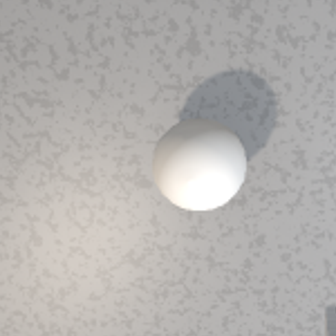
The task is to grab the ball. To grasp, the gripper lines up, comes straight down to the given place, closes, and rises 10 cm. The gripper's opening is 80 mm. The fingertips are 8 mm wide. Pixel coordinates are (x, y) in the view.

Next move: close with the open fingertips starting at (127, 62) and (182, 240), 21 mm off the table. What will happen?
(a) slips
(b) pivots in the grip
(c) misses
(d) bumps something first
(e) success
a
